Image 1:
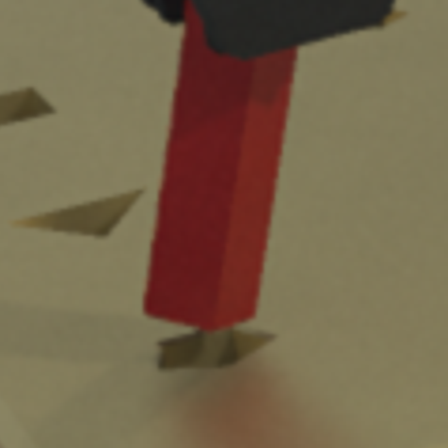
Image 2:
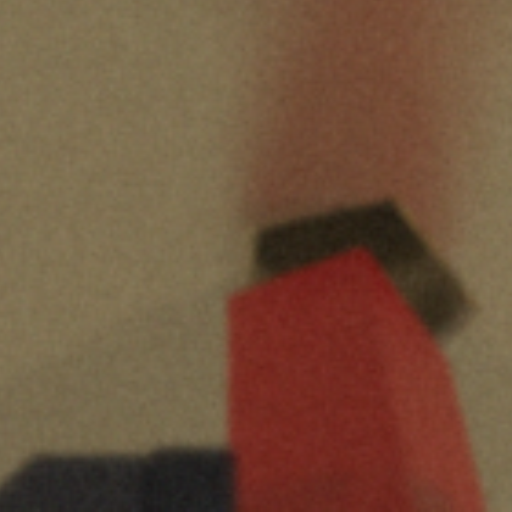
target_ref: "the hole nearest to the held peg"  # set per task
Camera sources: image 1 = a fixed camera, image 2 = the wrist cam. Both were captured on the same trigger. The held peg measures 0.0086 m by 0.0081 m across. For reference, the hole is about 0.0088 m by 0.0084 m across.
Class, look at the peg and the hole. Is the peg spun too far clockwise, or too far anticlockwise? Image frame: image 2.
anticlockwise
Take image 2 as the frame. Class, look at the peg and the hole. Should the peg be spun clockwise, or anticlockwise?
clockwise
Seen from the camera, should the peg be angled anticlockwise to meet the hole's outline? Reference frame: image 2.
No
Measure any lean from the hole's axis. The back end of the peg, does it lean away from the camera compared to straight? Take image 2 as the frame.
No
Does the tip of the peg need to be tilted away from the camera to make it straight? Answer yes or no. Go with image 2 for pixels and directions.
no
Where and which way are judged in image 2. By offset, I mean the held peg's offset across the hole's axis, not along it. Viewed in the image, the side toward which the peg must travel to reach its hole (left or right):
Right
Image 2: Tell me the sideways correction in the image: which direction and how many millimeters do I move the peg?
Right, 1 mm
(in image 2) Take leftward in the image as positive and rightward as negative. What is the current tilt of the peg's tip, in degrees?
4°
